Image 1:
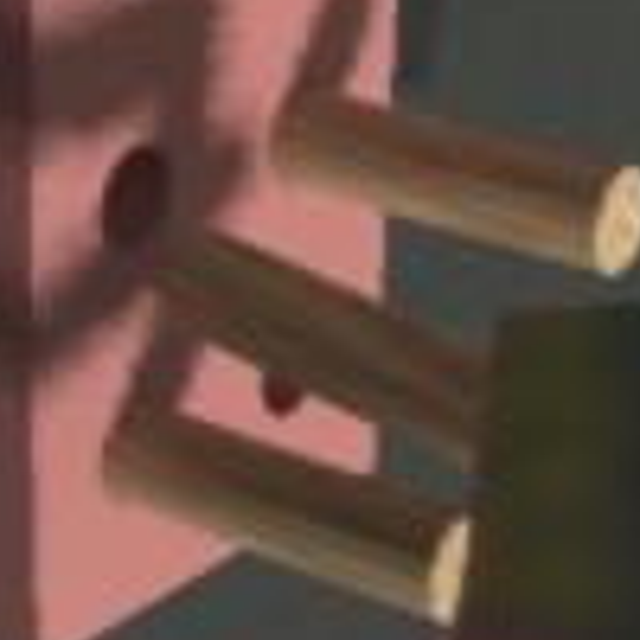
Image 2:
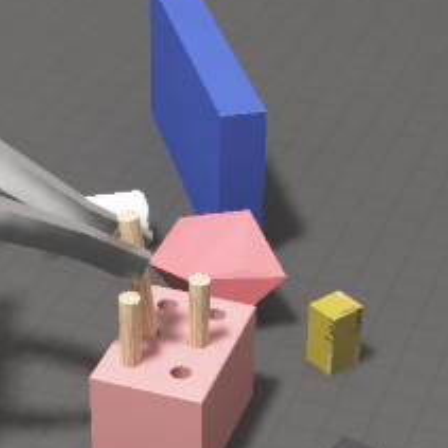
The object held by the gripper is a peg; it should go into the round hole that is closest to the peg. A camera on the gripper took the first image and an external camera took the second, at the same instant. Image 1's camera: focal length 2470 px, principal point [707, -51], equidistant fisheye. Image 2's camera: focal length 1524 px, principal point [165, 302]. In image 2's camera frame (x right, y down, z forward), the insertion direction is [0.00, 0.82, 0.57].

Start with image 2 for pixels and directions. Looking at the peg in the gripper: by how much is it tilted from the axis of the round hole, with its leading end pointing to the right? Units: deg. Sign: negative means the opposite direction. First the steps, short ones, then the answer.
Leading end at [149, 335]
50 mm back along its center line: [131, 236]
If it were straight, that would be at [147, 233]
The difference has a component of 16.1 px to the left
At about 2.54 px/mm, that's 16.1 / 2.54 = 6.3 mm
Its rear end leans asin(6.3 / 50) = 7° that way, so its leading end points to the right
So: 7
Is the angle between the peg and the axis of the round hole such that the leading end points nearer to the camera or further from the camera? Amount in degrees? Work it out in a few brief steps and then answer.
If it were straight, the peg would be seen about 54° from end-on
It's seen about 53° from end-on
Its rear end leans 54 - 53 = 1° nearer to the camera, so its leading end points further from the camera
So: Further, 1°
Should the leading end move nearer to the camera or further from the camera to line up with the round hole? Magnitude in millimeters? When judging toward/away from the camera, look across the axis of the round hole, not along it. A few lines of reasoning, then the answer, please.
Image 2: leading end at [149, 335], round hole at [149, 331]
Image 1: leading end at [173, 266], round hole at [137, 199]
Let g be the gap along the axis, d the offset away from image 2's camera, and s the offset to the right in image 2
s ≈ -0.3 mm
In image 2 it looks -1.5 mm out along the axis: 0.81 g + 0.59 d = -1.5
In image 1 it looks 4.2 mm out along the axis: 0.8 g - 0.43 d + 0.41 s = 4.2
Solving: g = 2.3 mm, d = -5.7 mm
So: Further, 5.7 mm
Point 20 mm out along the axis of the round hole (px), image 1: [347, 263]
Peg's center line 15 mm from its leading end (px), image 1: [314, 333]
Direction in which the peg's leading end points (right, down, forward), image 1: [-0.82, -0.26, 0.50]
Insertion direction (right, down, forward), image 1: [-0.89, -0.18, 0.42]
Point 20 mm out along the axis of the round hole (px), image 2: [149, 292]
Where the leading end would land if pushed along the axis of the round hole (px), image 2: [149, 339]
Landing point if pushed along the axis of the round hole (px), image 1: [150, 259]
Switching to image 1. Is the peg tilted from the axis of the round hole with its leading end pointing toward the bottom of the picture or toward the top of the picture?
Up
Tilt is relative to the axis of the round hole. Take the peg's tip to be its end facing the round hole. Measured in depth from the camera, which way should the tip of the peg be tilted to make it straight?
Toward the camera
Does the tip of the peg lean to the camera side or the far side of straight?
It leans to the far side, by 4°.
